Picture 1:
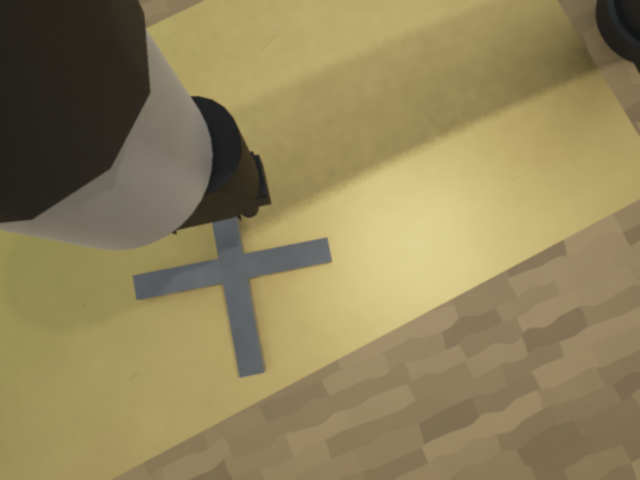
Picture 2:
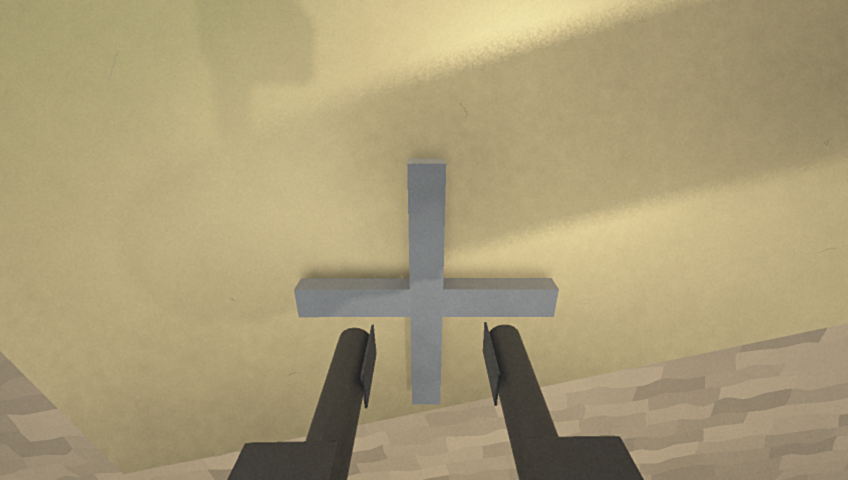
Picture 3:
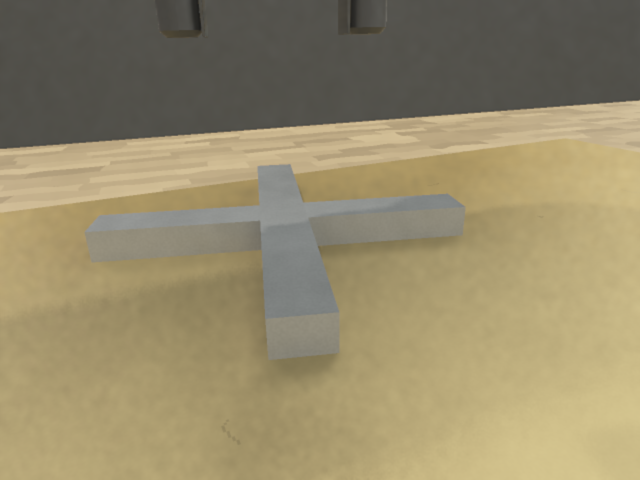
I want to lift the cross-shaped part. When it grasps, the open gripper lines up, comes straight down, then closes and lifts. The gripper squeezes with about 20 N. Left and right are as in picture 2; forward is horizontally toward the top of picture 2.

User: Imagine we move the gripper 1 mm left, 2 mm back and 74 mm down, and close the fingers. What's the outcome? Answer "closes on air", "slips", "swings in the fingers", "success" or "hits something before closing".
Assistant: success

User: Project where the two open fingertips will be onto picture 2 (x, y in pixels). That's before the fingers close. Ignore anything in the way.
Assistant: (389, 255) and (460, 254)
